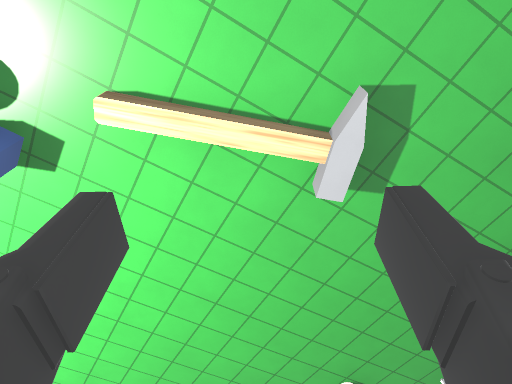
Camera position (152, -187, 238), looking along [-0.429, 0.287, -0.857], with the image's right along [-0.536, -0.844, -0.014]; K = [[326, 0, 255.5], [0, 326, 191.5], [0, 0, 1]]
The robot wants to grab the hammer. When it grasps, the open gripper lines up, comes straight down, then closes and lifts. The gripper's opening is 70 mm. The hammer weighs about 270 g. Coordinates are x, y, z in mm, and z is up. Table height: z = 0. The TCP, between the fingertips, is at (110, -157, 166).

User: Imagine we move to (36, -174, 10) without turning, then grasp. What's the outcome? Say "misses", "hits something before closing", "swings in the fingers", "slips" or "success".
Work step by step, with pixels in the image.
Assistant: Open fingertips: (281, 158) and (373, 156)
Their height above the table: 10 mm
Way in: a finger hits the hammer at (281, 156).
Answer: hits something before closing
